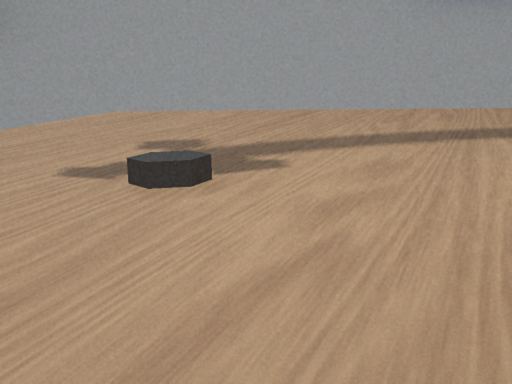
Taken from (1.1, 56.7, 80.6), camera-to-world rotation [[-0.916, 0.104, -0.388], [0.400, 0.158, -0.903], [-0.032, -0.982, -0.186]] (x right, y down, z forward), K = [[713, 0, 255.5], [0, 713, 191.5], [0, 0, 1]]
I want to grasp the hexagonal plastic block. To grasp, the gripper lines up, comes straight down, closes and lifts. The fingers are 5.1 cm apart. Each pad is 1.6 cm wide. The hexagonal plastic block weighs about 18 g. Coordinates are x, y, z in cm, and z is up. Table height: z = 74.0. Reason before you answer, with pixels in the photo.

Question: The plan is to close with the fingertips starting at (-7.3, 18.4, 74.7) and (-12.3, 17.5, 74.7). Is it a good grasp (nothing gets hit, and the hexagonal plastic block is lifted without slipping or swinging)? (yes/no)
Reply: Open fingertips: (118, 171) and (200, 162)
Their height above the table: 0.7 cm
Way in: clear.
The fingers overlap it by 0.7 cm from their tips.
Width at the pads: 4.0 cm
Once gripped, the pads press on it head-on.
Weight: about 18 g
Center of mass: (169, 168), 1.0 cm horizontally from the middle of where it's gripped
The pads can hold that.
Answer: yes
